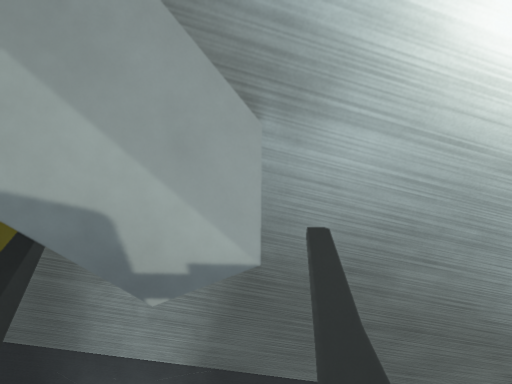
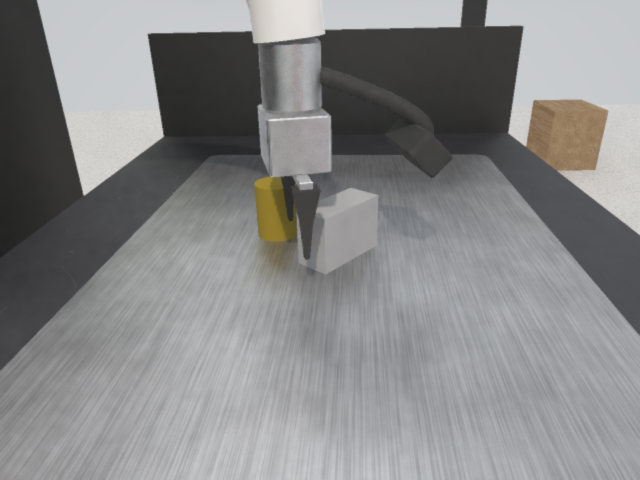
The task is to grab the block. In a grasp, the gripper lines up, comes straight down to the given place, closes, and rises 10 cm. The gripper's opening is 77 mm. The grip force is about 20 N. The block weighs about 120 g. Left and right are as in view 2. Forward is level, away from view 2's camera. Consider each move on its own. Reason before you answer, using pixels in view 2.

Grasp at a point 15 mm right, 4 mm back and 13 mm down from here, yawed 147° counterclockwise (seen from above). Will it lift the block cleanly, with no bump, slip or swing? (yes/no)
Open fingertips: [298, 271] and [329, 234]
Their height above the table: 14 mm
Way in: a finger hits the block at [333, 196].
Answer: no

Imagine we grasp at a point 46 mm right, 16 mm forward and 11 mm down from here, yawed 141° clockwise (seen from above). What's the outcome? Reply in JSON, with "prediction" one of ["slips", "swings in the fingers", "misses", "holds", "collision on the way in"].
Open fingertips: [315, 230] and [383, 251]
Their height above the table: 16 mm
Way in: clear.
The fingers overlap it by 37 mm from their tips.
Width at the pads: 33 mm
Once gripped, the pads press on it head-on.
Weight: about 120 g
Center of mass: [338, 228], 3 mm horizontally from the middle of where it's gripped
The pads can hold that.
Answer: {"prediction": "holds"}
